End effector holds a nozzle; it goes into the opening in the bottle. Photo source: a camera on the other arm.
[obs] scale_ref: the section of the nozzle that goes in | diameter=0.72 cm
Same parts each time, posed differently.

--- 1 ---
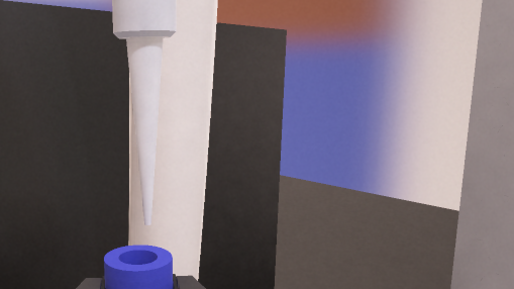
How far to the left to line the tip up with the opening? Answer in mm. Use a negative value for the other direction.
2.2

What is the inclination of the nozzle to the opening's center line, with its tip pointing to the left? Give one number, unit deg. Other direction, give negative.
1

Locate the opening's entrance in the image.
(138, 257)

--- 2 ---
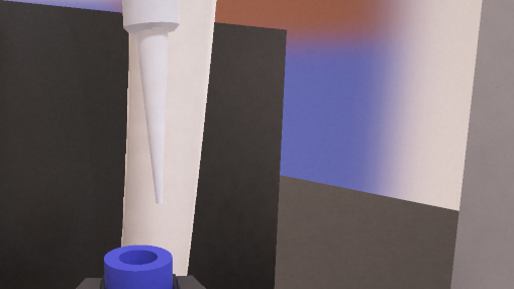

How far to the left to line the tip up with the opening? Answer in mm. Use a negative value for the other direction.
5.0

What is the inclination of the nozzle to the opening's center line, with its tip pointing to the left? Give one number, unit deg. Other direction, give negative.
-1

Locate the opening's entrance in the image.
(138, 257)

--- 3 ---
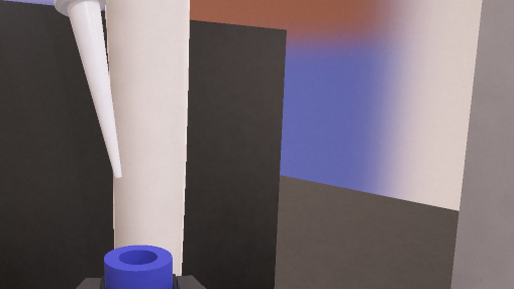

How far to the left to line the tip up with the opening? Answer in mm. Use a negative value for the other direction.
-3.5

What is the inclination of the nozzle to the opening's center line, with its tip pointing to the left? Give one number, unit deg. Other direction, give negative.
-10

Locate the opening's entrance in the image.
(138, 257)

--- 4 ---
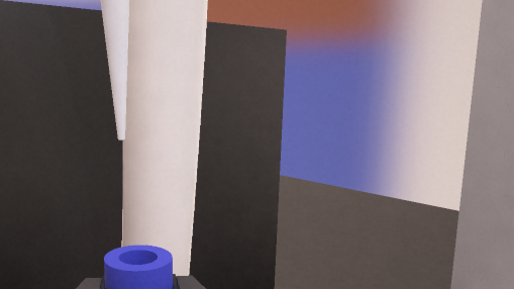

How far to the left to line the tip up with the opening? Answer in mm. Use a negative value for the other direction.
-2.5

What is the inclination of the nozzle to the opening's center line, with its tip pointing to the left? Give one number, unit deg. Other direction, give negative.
0

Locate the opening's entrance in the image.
(138, 257)

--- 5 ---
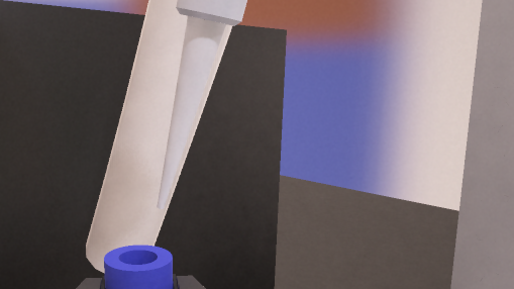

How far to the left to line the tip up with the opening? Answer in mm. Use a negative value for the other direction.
4.9

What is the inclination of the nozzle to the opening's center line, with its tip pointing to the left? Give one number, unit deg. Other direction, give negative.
14

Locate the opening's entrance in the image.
(138, 257)

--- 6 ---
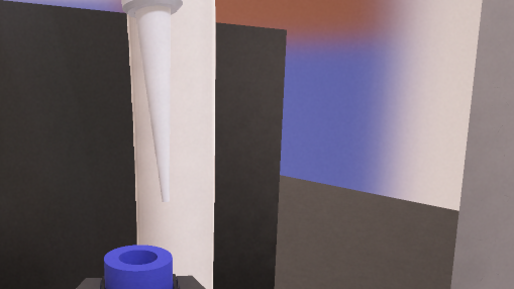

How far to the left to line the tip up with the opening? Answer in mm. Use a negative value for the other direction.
6.0

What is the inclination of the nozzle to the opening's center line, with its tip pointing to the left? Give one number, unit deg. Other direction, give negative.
-2

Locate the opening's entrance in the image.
(138, 257)

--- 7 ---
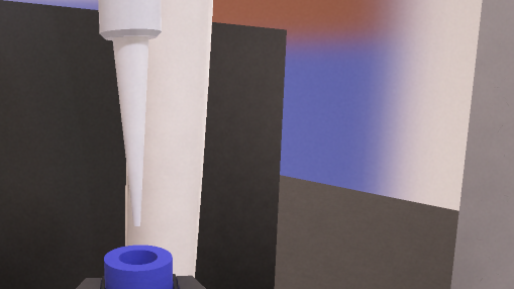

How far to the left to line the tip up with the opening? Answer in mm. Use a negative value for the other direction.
0.0

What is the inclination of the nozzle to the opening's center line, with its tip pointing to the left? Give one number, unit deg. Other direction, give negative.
0

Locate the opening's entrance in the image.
(138, 257)

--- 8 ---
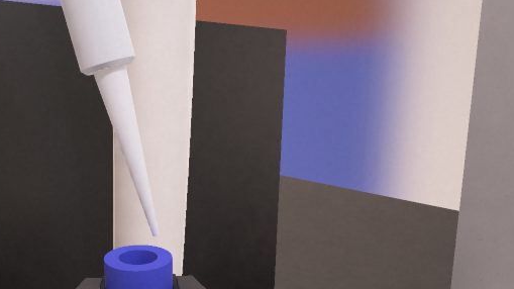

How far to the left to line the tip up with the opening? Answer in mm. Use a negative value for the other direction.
4.0

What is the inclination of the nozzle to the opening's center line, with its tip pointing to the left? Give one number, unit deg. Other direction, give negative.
-14

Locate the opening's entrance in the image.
(138, 257)
